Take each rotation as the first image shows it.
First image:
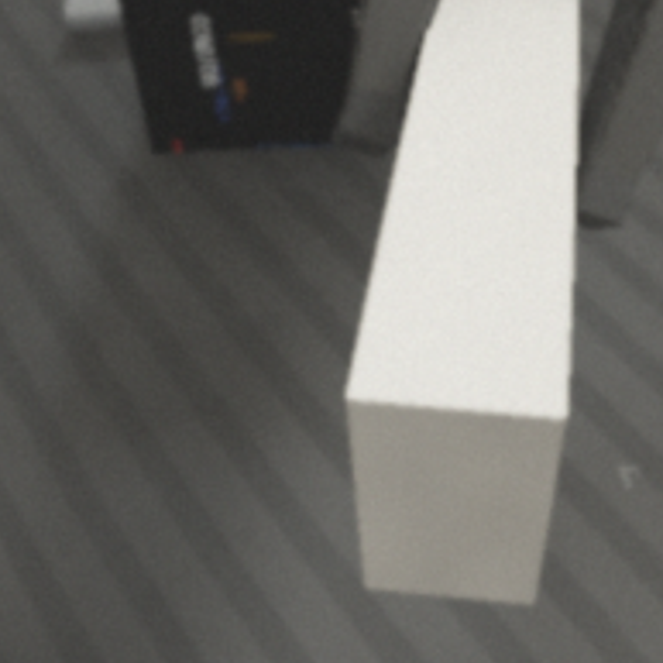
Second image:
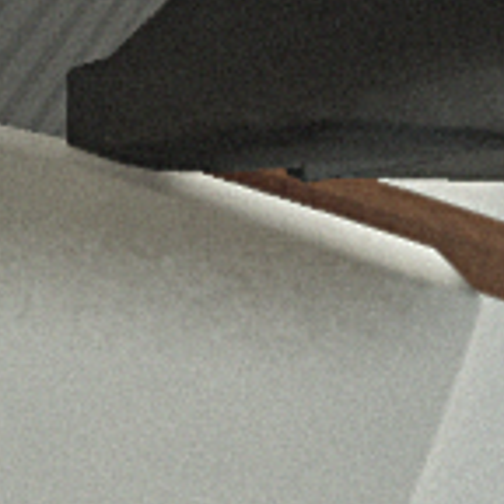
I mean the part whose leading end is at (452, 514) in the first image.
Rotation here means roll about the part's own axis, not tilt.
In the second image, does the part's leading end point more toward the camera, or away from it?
away

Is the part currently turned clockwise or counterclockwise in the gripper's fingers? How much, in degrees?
counterclockwise, 18 deg

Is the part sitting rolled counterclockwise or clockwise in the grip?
counterclockwise
